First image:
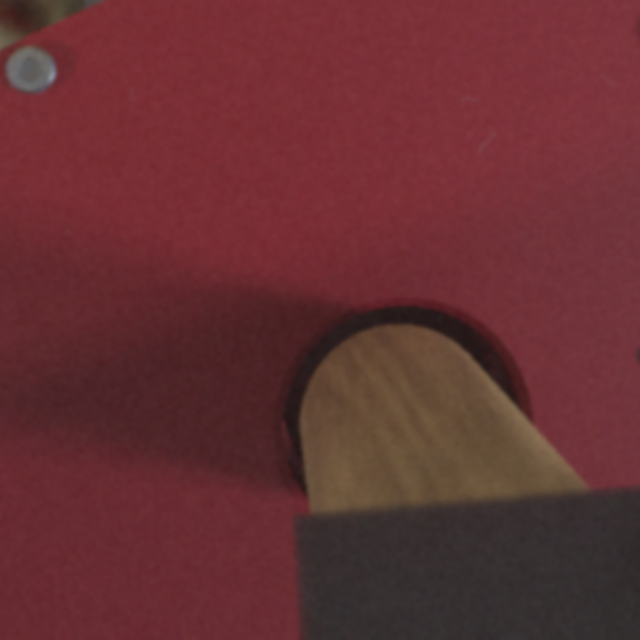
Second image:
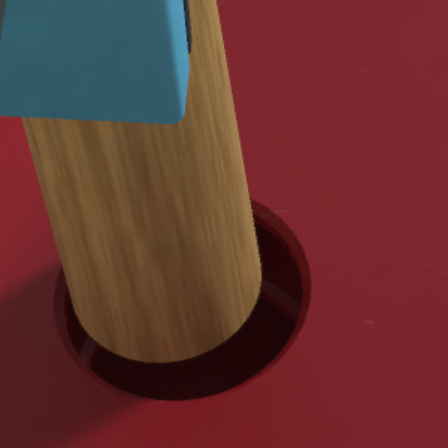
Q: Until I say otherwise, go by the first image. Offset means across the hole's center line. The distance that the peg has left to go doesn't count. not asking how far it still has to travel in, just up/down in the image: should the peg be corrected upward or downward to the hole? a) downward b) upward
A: a
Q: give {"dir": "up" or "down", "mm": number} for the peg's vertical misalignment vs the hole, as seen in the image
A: {"dir": "up", "mm": 1}
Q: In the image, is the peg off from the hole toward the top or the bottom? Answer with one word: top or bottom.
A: top
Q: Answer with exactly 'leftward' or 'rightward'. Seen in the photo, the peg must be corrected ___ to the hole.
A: rightward
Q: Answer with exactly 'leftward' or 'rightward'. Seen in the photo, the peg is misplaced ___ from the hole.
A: leftward
